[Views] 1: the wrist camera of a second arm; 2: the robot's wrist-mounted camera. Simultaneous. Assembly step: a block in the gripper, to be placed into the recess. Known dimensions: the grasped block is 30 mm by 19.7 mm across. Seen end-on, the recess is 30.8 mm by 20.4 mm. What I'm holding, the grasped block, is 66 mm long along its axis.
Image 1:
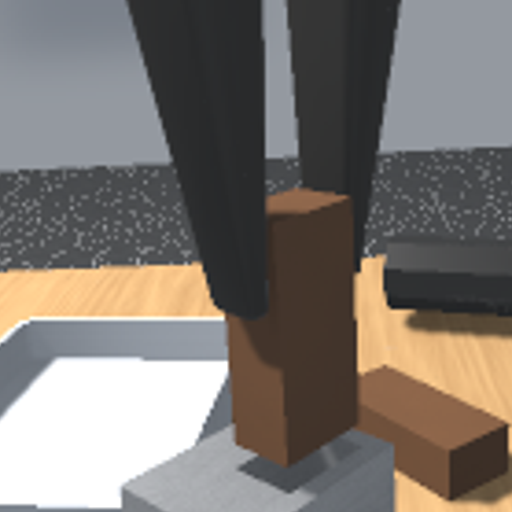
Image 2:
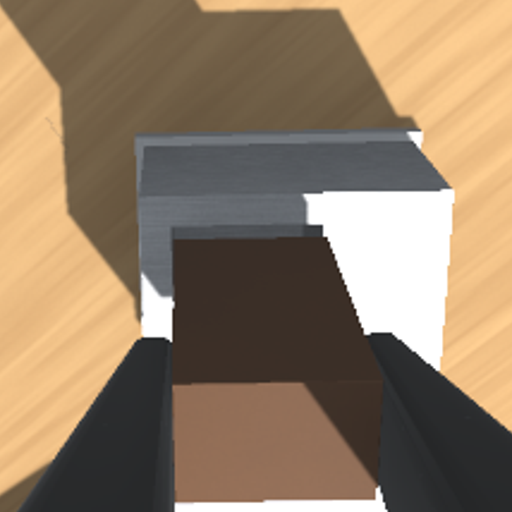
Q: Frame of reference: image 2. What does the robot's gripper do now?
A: It's lined up and straight, so push it straight in.
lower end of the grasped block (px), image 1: (298, 434)
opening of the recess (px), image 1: (300, 457)
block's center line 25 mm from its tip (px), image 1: (293, 350)
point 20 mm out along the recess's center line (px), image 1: (296, 392)
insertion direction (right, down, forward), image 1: [0.06, 0.96, 0.26]
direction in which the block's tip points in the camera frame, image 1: [0.06, 0.96, 0.26]
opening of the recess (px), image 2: (247, 272)
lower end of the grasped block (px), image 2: (250, 285)
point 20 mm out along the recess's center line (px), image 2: (253, 308)
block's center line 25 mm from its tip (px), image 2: (258, 334)
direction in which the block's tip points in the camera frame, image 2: [0.00, -0.39, 0.92]
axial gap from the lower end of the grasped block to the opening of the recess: 7.3 mm
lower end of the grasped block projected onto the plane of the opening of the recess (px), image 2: (248, 272)
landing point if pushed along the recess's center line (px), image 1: (299, 457)
